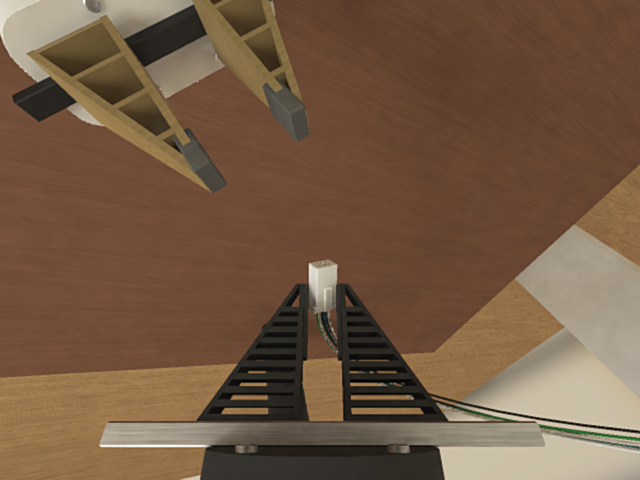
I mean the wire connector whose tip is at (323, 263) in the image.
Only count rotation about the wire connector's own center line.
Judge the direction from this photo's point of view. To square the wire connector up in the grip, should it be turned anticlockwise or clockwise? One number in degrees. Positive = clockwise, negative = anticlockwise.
30.8
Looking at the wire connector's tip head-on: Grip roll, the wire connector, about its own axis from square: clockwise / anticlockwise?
Anticlockwise
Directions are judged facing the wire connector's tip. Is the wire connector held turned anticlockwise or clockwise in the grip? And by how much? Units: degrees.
Anticlockwise, 30.8°
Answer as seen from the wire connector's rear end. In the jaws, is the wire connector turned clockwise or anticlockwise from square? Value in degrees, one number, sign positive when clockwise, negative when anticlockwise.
30.8
